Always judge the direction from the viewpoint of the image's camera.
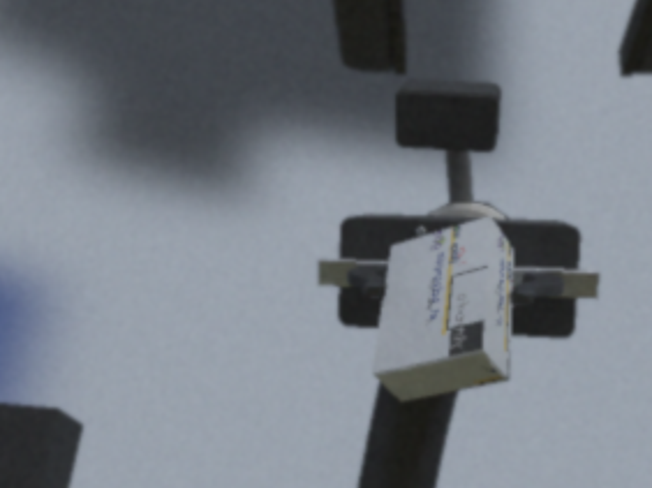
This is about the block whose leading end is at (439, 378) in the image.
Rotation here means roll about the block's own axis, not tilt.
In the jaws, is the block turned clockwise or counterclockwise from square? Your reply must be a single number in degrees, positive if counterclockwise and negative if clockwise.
27
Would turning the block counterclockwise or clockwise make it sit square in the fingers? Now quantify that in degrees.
clockwise, 27°
